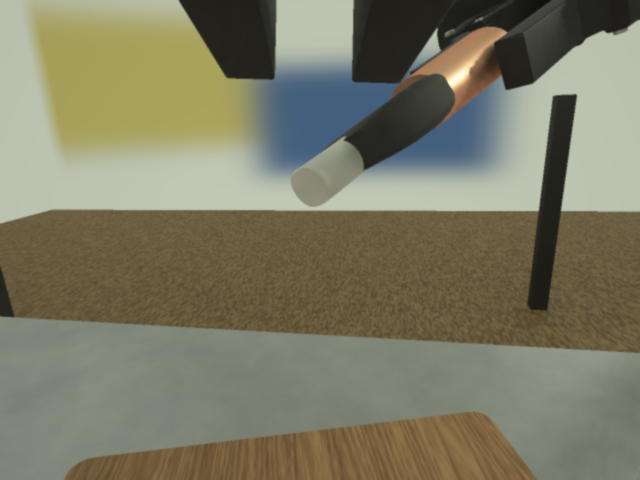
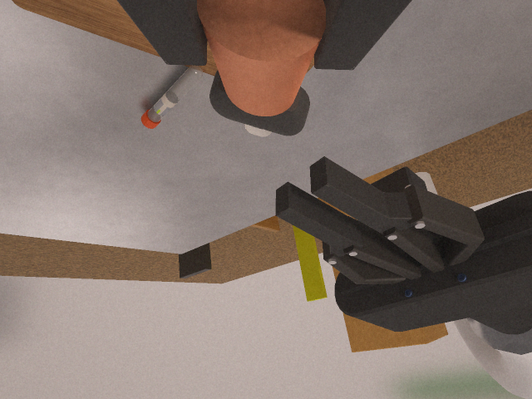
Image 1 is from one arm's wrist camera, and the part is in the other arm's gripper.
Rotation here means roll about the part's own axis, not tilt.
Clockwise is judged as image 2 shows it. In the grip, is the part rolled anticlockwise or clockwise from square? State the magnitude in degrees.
15° clockwise

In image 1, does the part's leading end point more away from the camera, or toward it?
Toward

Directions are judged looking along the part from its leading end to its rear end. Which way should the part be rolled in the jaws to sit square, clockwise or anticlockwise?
Clockwise

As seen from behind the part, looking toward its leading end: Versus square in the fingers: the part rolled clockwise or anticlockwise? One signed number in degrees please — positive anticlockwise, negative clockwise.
-15

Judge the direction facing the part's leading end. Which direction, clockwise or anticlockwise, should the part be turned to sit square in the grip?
Clockwise
